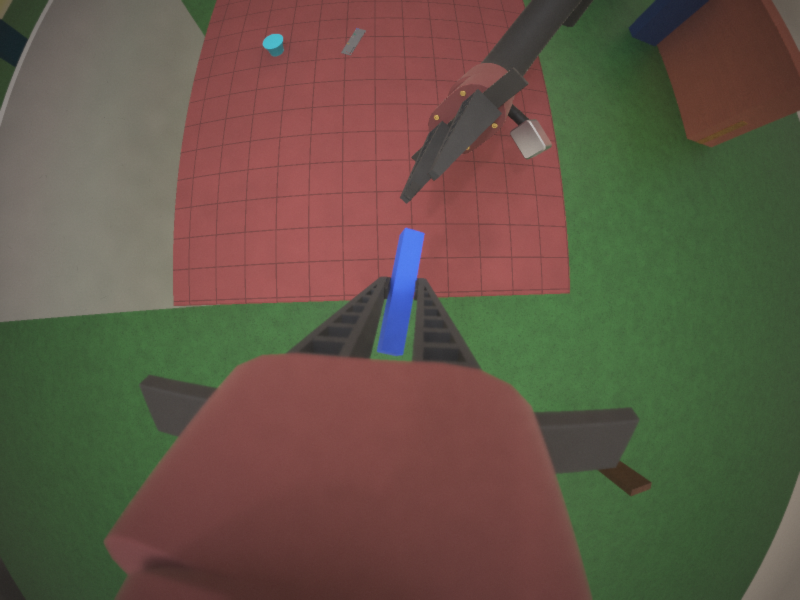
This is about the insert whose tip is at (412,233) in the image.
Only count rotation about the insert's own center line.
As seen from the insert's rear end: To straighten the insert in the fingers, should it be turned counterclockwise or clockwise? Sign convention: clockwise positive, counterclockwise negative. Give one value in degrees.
-19
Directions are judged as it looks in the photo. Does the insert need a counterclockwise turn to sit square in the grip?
yes
